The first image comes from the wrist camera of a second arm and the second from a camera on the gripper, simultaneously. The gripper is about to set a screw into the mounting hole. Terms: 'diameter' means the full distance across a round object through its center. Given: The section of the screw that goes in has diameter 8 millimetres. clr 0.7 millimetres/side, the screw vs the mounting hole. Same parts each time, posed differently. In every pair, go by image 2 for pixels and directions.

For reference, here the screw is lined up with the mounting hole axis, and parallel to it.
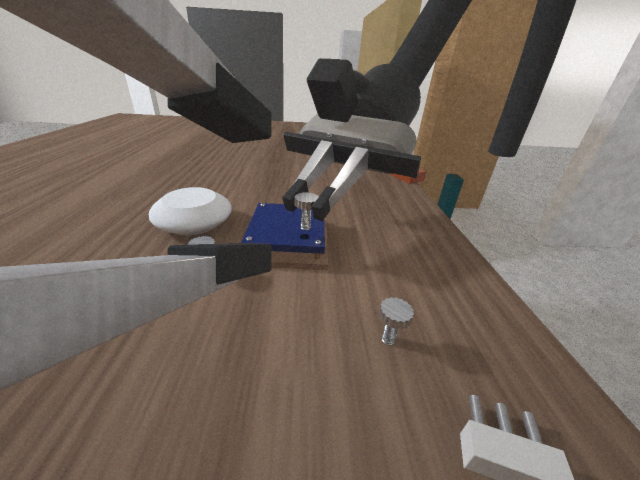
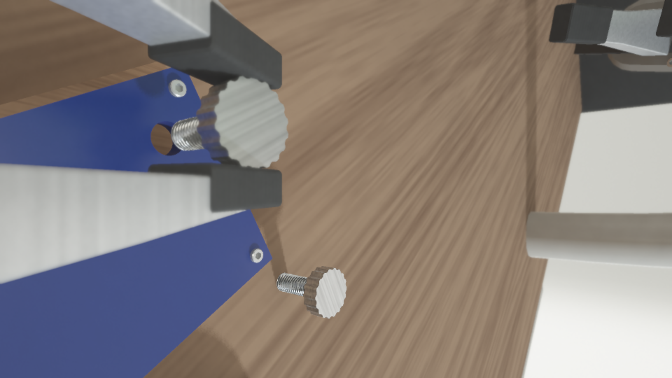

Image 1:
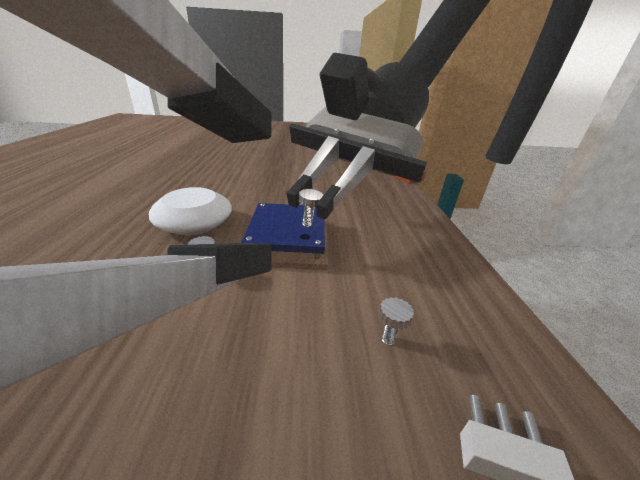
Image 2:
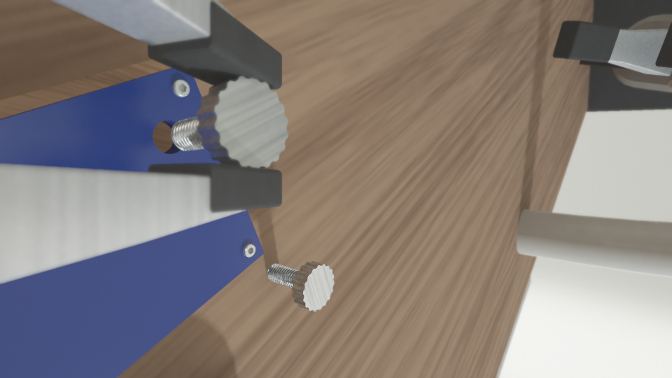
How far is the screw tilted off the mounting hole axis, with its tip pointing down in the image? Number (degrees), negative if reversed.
5
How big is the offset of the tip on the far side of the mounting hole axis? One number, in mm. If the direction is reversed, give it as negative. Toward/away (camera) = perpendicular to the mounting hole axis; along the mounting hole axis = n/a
-1.7
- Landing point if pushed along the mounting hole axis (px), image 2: (163,135)
